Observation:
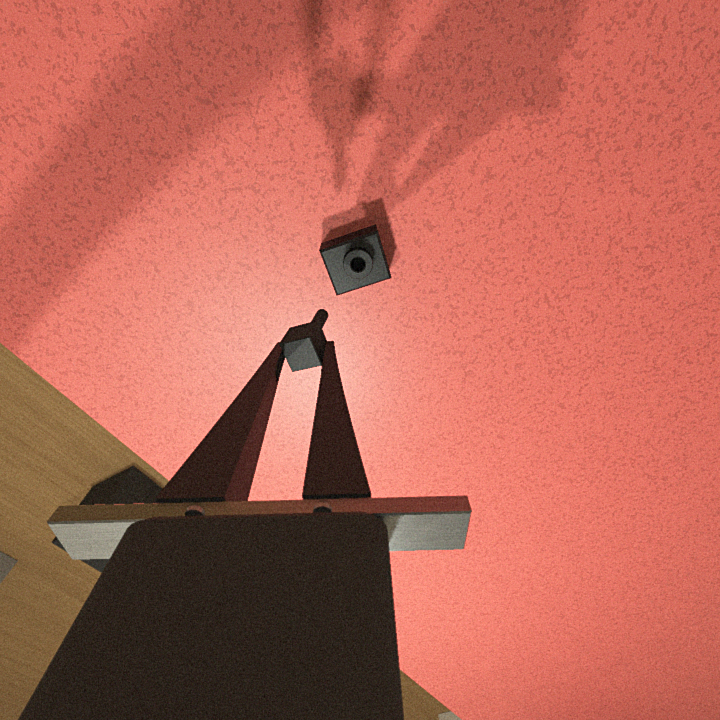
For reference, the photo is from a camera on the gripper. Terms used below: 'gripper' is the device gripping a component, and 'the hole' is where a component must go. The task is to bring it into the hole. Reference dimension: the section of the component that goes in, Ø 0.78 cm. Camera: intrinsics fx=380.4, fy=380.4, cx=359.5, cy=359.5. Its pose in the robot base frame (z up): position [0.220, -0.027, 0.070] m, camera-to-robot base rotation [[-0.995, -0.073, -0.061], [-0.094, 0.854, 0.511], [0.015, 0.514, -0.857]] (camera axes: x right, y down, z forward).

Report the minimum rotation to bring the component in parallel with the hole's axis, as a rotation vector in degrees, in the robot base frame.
[0, -9, 0]
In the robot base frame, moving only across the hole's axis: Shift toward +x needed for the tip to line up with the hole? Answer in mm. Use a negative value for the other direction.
-20.5
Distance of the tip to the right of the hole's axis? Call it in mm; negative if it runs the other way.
-20.4
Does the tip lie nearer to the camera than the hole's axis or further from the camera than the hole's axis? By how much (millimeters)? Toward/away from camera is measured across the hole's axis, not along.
20.0 mm further
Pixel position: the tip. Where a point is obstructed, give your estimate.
[322, 314]
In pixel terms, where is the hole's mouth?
[357, 264]
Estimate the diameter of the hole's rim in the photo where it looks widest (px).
14
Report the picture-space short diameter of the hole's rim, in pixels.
14
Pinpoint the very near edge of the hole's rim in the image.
[358, 257]
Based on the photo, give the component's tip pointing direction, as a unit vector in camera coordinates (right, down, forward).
[0.13, -0.50, 0.85]
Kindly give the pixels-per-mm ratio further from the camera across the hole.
1.4
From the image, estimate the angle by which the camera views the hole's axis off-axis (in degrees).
16.9
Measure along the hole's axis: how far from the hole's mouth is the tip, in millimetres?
42.7 mm
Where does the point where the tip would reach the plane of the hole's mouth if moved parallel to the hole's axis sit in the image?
[326, 289]
